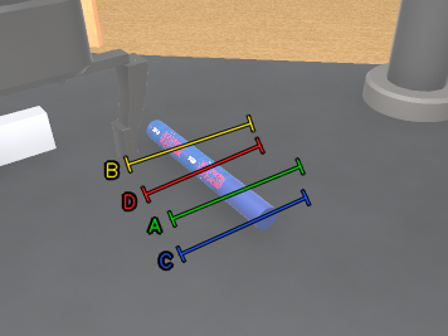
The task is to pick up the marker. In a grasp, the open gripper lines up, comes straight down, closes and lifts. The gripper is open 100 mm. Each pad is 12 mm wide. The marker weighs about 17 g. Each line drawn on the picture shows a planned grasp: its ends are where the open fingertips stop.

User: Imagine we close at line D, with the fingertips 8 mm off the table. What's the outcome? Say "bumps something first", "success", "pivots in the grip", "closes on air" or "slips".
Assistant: success
